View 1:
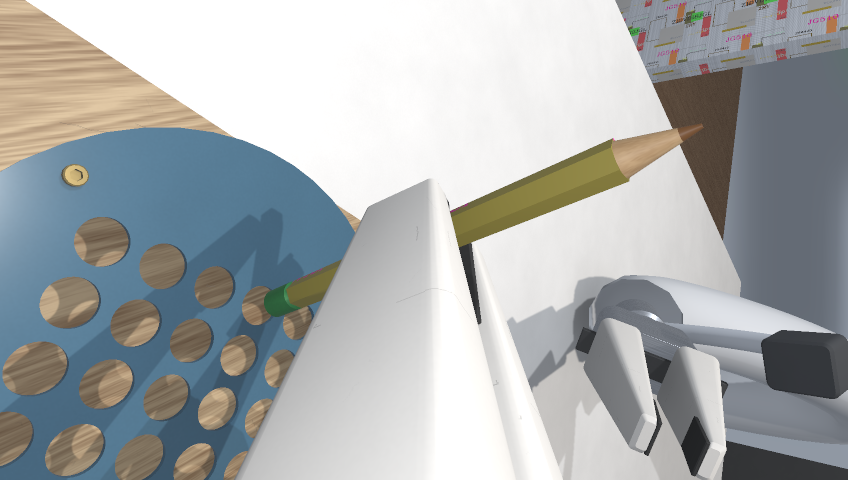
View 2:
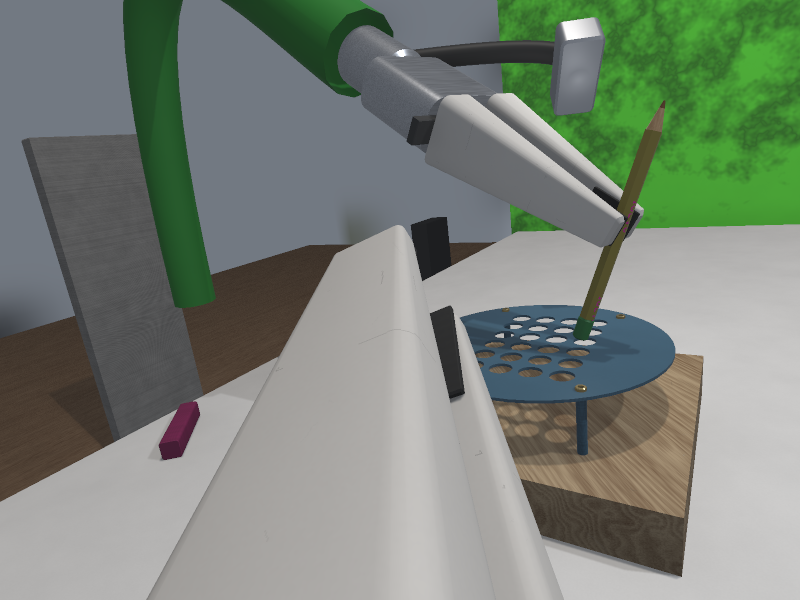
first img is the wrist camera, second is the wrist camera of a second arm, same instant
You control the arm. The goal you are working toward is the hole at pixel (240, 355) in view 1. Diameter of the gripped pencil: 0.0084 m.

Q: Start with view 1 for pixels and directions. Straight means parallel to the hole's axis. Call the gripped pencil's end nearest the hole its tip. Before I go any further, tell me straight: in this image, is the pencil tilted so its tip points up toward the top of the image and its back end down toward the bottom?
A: No
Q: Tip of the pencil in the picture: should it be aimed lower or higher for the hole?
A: higher
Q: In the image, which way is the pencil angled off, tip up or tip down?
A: Tip down
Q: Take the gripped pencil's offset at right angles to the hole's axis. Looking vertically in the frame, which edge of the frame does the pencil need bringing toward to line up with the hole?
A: The bottom edge
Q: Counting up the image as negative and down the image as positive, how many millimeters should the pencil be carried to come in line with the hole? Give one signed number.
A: +17.3 mm
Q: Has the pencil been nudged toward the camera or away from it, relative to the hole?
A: Away from it
